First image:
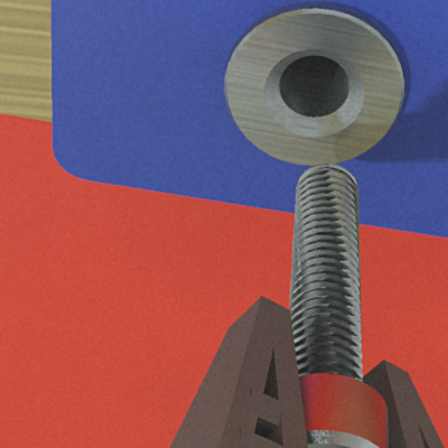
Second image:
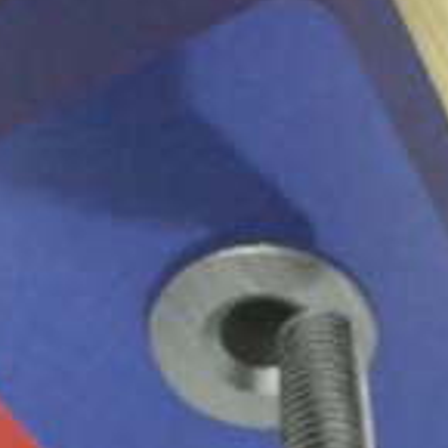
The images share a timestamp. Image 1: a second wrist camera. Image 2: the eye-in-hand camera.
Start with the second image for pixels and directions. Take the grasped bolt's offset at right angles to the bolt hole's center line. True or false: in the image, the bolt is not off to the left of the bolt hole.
True
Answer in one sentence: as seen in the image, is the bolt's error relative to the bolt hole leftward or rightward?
Its error is rightward.
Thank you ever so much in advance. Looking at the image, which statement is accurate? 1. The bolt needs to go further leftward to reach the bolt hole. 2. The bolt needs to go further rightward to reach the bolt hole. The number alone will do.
1
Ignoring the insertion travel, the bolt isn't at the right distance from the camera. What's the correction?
Move it farther from the camera.
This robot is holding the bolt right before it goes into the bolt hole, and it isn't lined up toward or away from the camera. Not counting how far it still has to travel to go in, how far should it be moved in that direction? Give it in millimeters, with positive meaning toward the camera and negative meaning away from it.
-6.8 mm
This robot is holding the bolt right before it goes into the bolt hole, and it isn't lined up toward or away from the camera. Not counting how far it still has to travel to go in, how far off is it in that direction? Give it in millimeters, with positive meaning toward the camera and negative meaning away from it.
+6.8 mm
